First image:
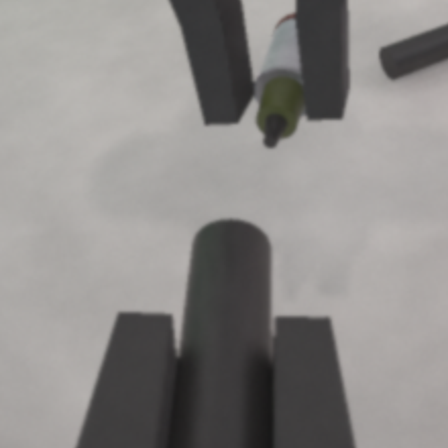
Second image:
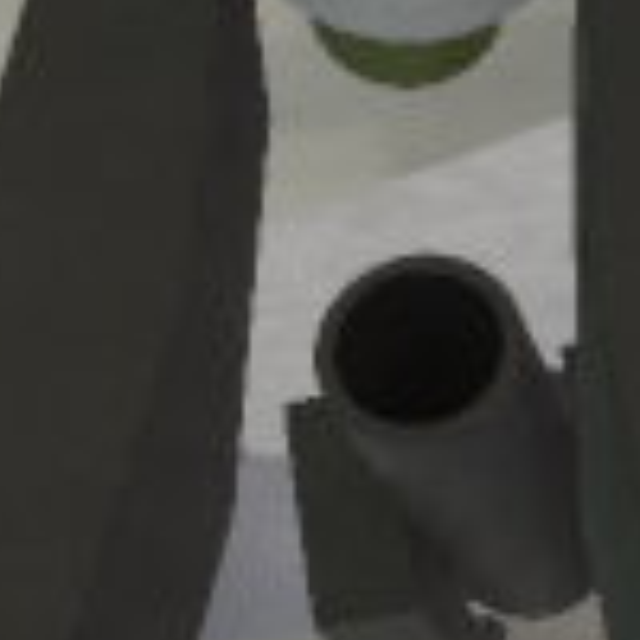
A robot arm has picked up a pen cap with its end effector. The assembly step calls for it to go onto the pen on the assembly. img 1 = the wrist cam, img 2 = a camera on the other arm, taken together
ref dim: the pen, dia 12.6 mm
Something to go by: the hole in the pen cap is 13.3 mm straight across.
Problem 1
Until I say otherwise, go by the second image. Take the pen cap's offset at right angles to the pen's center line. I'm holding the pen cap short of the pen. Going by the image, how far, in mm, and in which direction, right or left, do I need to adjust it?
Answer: 1.0 mm, left
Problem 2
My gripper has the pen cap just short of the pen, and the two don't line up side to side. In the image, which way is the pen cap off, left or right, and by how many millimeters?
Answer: Right, 1.0 mm
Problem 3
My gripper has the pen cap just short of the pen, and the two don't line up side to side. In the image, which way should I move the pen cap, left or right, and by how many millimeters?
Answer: Left, 1.0 mm
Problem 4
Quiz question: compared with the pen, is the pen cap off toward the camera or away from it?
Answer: Toward it
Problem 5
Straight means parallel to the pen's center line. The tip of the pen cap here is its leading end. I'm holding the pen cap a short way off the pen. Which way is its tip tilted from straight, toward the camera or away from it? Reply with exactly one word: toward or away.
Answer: away
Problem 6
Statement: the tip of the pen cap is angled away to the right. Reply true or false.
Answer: false
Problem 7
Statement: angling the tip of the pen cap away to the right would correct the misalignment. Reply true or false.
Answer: true
